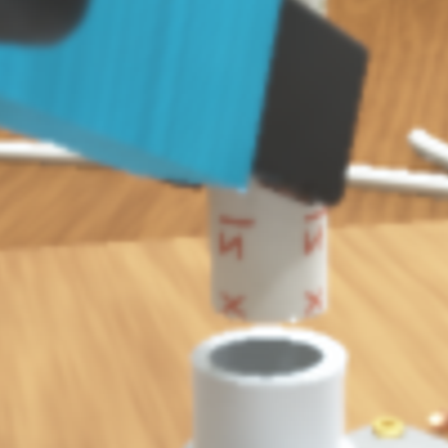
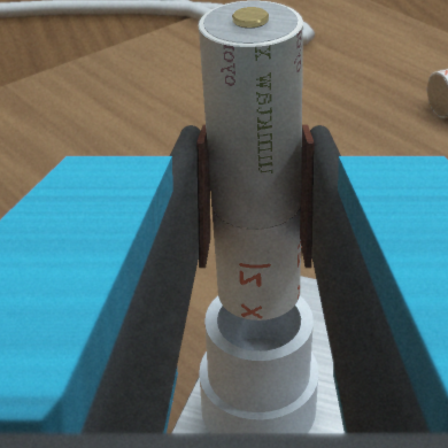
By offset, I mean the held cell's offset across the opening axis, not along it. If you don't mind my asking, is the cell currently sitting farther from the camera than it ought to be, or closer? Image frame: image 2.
farther
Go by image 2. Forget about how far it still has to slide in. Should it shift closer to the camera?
Yes
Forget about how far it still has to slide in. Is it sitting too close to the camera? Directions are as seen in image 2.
No
